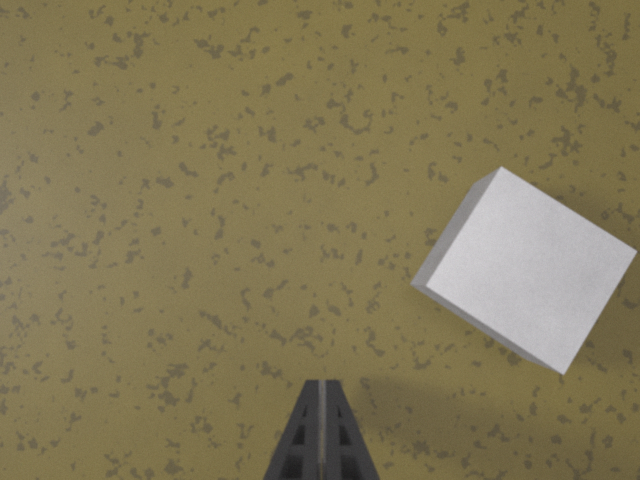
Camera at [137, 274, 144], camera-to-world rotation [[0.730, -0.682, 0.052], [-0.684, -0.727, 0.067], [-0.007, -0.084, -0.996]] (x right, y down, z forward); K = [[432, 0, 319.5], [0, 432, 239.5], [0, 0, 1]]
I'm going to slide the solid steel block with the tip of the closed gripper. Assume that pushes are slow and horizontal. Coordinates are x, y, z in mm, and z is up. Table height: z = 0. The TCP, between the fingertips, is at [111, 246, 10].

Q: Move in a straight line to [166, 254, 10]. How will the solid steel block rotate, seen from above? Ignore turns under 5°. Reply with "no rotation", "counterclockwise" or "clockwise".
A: clockwise

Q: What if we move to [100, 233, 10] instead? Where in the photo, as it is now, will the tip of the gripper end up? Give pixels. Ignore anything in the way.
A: [323, 461]
